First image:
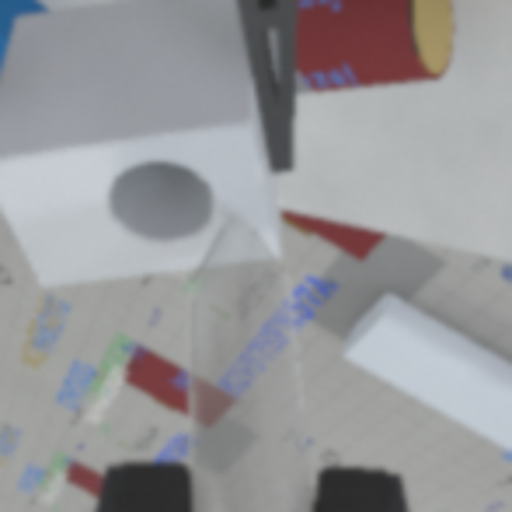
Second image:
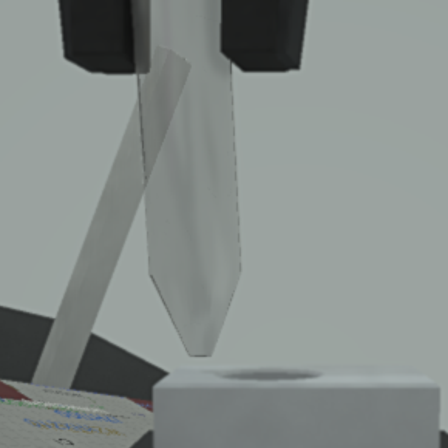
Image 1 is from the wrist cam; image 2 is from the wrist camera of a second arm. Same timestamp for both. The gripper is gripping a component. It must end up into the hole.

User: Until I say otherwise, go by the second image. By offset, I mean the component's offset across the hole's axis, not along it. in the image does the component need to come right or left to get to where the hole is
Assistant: right
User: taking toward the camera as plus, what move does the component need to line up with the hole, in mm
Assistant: +4.6 mm
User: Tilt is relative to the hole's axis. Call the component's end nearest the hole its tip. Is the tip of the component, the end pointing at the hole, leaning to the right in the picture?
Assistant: Yes
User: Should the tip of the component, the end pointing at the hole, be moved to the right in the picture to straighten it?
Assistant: No
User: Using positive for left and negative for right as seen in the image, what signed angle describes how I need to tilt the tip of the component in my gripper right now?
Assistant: 2°
